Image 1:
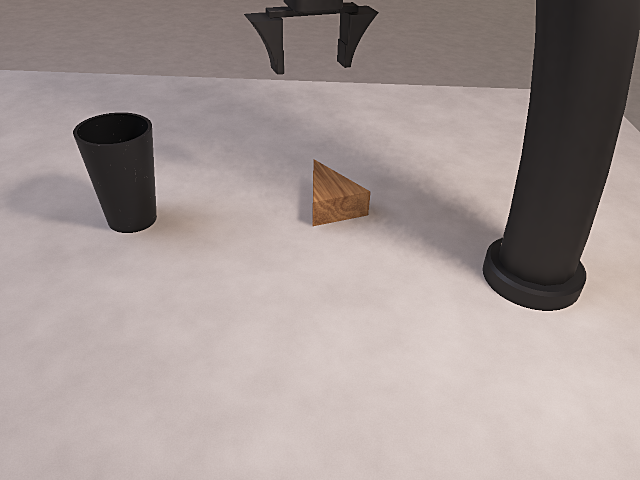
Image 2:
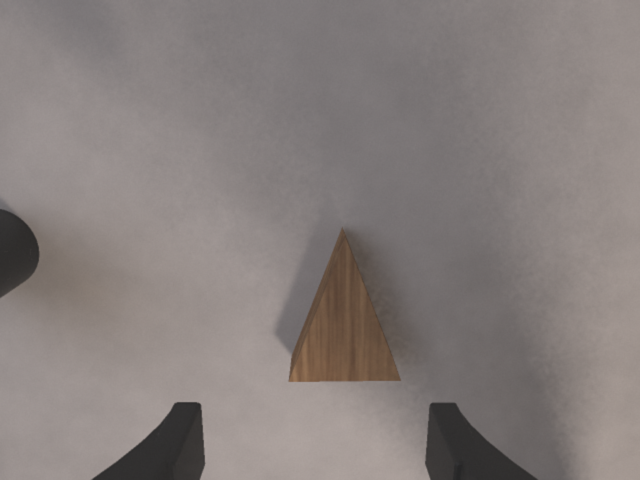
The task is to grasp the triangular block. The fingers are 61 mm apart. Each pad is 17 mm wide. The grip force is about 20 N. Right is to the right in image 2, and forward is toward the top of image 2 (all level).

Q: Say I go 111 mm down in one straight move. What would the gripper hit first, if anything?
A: Nothing
